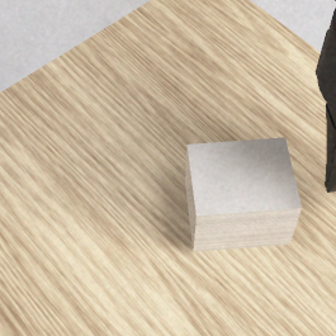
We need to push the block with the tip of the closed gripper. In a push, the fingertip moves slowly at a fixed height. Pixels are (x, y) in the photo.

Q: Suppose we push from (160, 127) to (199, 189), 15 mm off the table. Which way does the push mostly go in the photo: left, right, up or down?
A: down

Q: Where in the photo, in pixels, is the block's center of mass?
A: (239, 195)

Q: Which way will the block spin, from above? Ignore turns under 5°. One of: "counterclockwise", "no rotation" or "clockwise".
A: counterclockwise
